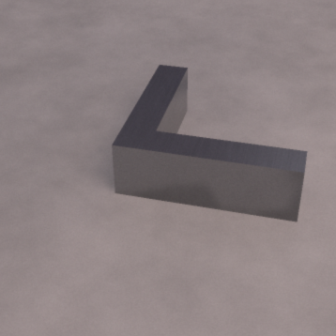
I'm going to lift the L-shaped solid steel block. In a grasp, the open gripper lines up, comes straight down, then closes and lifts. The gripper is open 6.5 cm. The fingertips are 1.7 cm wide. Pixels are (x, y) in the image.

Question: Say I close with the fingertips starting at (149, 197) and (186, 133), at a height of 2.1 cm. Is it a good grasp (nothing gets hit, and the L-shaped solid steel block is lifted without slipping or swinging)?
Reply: Yes
